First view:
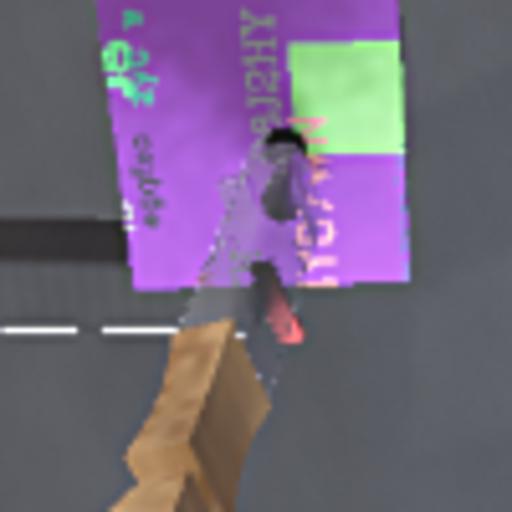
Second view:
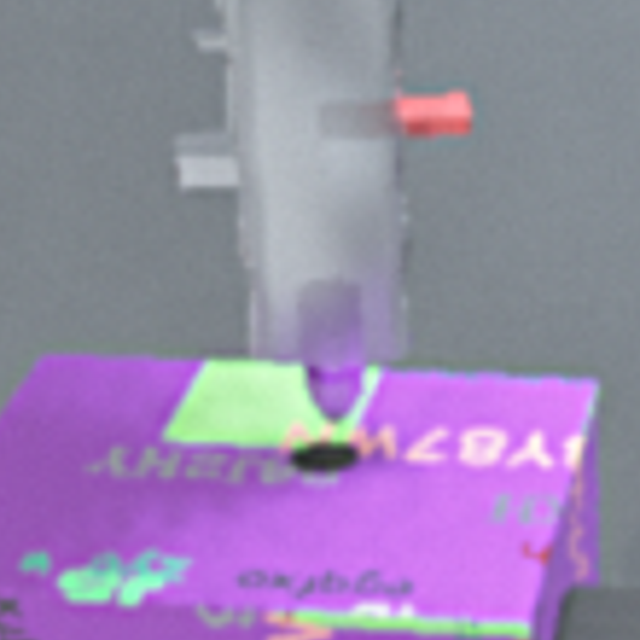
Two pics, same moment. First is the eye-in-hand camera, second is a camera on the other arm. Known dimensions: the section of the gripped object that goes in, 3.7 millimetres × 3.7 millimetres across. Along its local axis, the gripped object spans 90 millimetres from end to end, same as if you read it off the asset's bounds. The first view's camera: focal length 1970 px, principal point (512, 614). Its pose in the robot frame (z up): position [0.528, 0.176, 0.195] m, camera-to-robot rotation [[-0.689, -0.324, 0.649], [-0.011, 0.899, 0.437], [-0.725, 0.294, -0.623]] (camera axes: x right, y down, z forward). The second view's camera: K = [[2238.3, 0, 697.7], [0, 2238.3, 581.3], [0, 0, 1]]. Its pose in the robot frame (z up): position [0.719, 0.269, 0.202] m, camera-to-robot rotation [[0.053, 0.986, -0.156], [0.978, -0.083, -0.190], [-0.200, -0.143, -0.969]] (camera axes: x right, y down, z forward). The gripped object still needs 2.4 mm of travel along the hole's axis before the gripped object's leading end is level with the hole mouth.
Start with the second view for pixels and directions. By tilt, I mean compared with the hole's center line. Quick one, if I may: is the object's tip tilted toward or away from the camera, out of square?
Away
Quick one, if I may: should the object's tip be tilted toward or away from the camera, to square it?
Toward
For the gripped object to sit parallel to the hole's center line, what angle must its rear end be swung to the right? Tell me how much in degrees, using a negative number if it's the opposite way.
-1
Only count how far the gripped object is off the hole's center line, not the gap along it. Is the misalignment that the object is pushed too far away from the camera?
Yes
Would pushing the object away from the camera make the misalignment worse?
Yes
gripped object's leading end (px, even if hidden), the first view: (295, 163)
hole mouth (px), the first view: (285, 147)
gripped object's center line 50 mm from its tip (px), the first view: (195, 447)
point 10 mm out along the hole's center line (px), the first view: (280, 188)
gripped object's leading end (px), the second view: (336, 415)
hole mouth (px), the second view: (324, 457)
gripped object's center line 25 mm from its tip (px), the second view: (312, 42)
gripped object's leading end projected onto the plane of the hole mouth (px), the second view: (339, 449)
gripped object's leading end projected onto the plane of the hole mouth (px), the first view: (296, 153)
